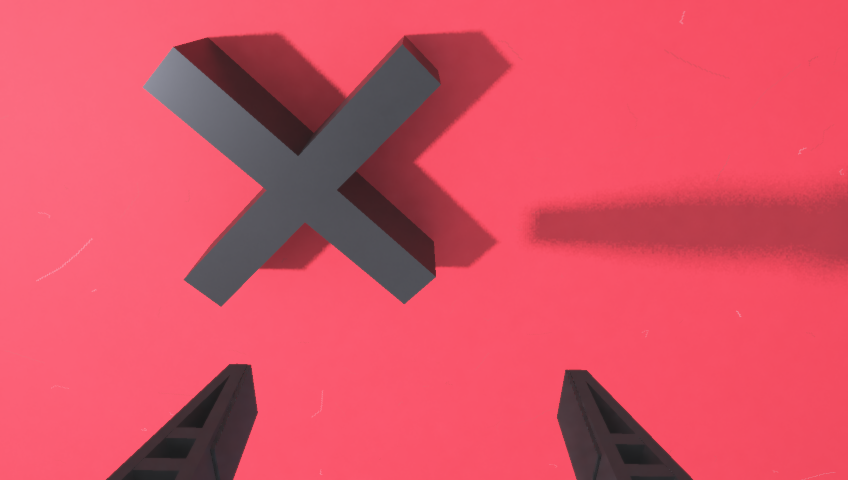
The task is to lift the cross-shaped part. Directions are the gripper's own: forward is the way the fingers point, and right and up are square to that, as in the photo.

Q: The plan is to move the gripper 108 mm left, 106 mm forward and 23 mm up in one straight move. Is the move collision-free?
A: No.
